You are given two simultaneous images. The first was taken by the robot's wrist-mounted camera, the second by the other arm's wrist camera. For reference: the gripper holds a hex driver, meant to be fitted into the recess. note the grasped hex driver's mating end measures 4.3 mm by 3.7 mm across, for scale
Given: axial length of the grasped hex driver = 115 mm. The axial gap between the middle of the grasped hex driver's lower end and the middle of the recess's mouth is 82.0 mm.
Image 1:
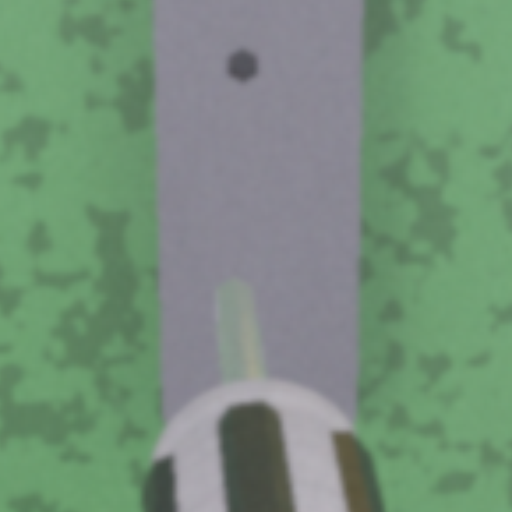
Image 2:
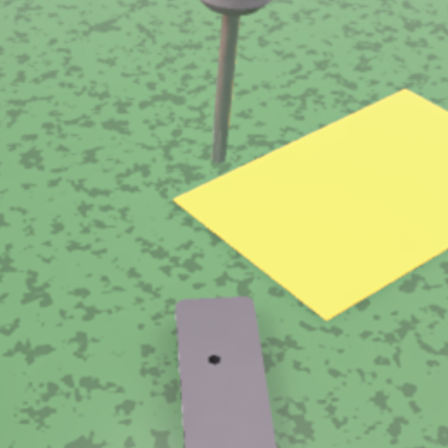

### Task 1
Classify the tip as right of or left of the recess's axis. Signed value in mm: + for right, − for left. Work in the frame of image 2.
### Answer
0.4
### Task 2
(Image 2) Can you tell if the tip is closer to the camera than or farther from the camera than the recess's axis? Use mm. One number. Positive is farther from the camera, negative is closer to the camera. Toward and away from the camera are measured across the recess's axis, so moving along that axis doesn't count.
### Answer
-2.7
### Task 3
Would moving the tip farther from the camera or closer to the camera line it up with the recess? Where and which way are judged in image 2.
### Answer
farther
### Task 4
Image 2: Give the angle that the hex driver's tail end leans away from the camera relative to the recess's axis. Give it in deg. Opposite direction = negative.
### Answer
0
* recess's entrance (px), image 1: (242, 65)
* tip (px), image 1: (233, 295)
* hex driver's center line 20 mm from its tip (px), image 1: (243, 368)
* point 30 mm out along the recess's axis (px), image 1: (239, 129)
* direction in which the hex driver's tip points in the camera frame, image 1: [-0.07, -0.40, 0.92]
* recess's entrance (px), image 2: (214, 359)
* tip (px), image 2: (218, 159)
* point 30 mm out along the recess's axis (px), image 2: (215, 295)
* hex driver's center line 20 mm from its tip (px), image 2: (224, 91)
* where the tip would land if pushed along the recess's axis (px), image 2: (215, 365)
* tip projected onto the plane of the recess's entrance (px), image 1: (243, 84)
